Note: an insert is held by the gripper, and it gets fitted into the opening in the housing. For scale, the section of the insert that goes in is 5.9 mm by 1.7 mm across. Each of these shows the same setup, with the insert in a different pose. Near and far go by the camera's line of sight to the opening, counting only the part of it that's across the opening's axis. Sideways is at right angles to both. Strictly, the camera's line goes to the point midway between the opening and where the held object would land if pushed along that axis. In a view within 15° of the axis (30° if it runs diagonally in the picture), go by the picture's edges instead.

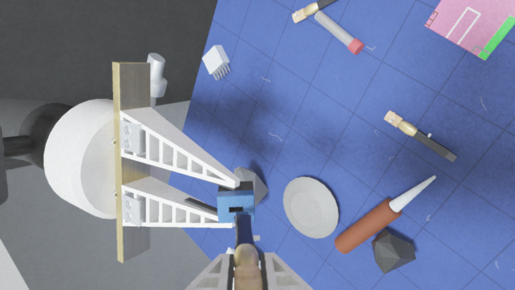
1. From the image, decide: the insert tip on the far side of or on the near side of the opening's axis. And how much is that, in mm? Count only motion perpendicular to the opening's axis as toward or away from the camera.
near side, 0.2 mm
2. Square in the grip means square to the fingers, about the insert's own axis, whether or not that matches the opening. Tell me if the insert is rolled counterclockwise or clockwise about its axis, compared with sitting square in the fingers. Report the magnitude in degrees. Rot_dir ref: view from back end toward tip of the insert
0°
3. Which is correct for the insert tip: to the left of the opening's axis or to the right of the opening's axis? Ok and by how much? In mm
right, 2.9 mm
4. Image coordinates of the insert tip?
(242, 213)
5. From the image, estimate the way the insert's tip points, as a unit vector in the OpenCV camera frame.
[-0.08, -0.22, 0.97]

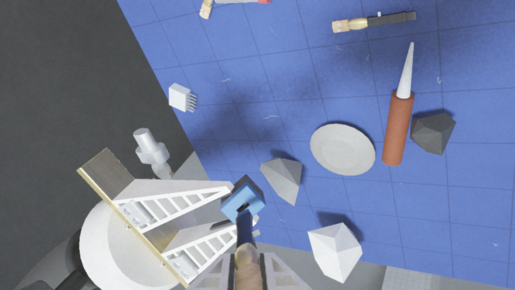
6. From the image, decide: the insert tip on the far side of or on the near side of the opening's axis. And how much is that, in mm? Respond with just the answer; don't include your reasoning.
near side, 0.1 mm
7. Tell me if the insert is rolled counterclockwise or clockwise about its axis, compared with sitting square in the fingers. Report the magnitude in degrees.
counterclockwise, 25°
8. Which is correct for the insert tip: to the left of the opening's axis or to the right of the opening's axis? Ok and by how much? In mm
right, 0.1 mm
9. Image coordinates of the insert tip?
(243, 212)
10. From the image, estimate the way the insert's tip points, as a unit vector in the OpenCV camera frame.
[-0.06, -0.23, 0.97]

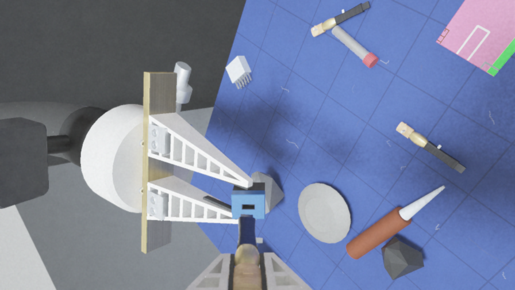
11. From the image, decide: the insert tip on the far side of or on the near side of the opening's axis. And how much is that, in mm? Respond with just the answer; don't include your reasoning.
near side, 4.2 mm
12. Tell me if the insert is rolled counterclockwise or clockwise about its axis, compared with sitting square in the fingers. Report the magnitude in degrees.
clockwise, 5°
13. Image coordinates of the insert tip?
(246, 215)
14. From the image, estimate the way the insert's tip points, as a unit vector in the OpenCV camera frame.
[-0.03, -0.19, 0.98]

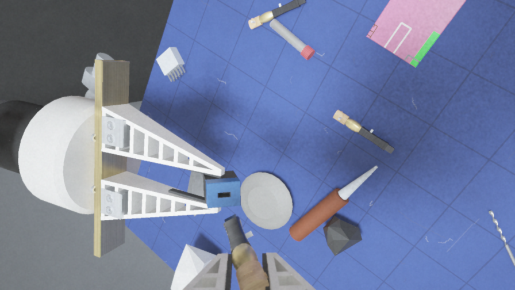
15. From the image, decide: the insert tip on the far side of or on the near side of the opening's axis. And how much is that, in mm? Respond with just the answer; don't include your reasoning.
far side, 2.4 mm
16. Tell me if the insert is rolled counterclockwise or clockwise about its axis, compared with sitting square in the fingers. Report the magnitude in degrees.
counterclockwise, 25°
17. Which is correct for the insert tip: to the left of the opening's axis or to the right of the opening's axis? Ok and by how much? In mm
left, 2.0 mm
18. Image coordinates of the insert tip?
(230, 218)
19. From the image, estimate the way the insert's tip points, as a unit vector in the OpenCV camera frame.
[-0.20, -0.16, 0.97]

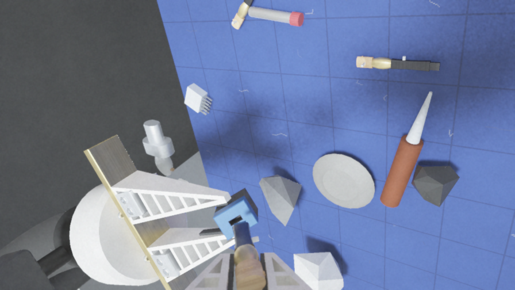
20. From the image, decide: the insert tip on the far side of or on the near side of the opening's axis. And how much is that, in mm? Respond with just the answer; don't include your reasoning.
near side, 2.1 mm
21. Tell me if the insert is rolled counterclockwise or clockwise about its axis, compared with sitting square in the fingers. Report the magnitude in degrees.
counterclockwise, 14°
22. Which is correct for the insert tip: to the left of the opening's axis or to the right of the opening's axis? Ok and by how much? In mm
right, 2.5 mm
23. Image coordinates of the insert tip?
(240, 223)
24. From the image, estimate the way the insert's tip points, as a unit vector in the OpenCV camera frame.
[-0.10, -0.09, 0.99]

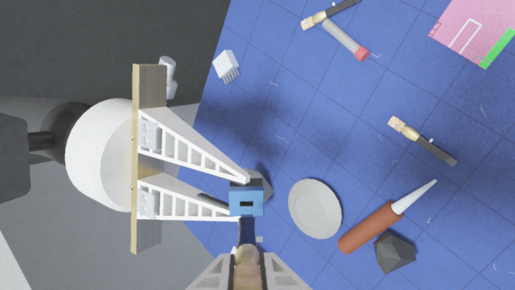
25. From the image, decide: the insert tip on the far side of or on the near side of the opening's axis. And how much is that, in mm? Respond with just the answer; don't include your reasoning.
0.0 mm
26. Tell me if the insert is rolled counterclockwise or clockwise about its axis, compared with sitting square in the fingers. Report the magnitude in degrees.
0°
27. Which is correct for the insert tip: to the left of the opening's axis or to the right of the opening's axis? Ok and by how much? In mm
0.0 mm
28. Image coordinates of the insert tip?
(246, 215)
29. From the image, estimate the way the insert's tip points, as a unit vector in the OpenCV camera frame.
[-0.03, -0.19, 0.98]

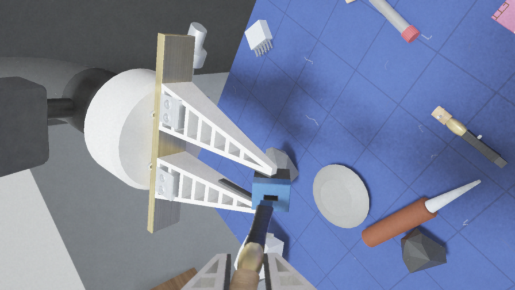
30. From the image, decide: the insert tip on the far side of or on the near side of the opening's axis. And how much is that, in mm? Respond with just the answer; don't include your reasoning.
far side, 0.9 mm
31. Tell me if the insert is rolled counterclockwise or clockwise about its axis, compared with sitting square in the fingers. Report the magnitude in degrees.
clockwise, 3°
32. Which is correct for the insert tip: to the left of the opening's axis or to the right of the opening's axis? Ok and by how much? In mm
left, 1.9 mm
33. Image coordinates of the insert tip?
(266, 202)
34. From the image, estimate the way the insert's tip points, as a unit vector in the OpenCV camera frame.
[0.16, -0.36, 0.92]

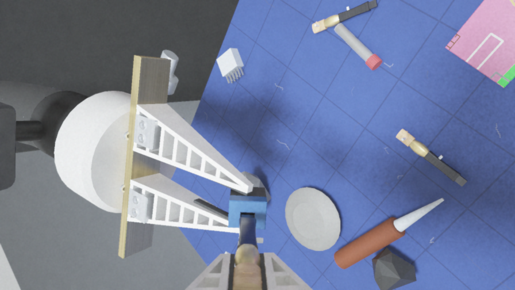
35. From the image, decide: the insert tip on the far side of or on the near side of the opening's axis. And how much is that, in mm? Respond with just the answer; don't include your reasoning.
0.0 mm
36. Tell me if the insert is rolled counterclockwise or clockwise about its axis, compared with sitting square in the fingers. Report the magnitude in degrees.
clockwise, 4°
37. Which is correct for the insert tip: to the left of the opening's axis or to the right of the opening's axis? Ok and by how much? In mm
0.0 mm
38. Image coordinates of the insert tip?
(247, 216)
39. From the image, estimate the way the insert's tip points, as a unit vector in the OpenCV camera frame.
[-0.03, -0.18, 0.98]
